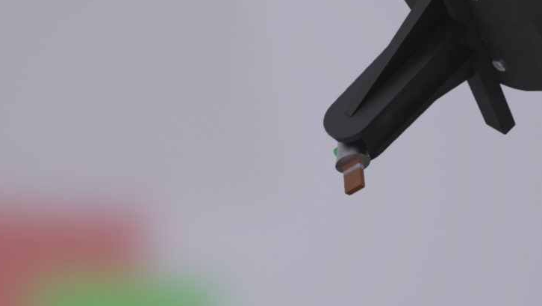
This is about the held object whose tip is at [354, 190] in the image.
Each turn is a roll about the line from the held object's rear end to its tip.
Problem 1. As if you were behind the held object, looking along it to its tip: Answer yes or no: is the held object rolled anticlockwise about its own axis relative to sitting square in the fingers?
no
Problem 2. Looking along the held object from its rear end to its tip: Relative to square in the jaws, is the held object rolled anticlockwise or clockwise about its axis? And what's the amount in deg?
clockwise, 22°
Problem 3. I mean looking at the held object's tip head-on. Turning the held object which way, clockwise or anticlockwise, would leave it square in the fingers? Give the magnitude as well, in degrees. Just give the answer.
clockwise, 22°
